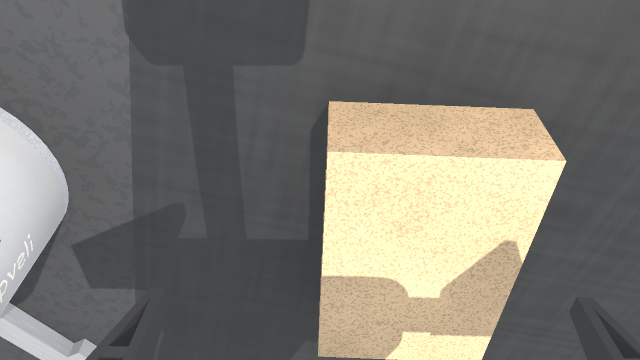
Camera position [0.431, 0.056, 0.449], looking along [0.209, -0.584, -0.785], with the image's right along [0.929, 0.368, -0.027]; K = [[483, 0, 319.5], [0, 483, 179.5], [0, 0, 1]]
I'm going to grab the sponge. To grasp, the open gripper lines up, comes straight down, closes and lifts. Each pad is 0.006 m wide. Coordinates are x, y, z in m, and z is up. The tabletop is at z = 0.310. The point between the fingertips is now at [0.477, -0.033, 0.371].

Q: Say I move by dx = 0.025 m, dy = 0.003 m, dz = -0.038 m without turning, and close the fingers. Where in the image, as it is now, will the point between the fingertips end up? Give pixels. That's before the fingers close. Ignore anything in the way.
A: [436, 218]

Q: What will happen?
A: It's held firmly, and lifts cleanly.
